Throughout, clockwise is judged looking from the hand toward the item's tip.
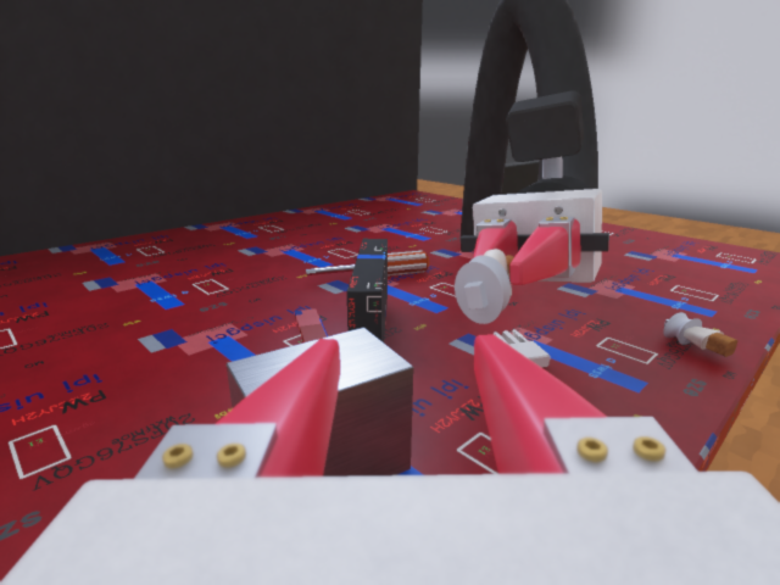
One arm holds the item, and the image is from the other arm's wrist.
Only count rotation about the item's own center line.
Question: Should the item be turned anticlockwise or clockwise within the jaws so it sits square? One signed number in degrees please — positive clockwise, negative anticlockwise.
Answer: -8
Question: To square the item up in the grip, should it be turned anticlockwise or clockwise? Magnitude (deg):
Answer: anticlockwise, 8 degrees
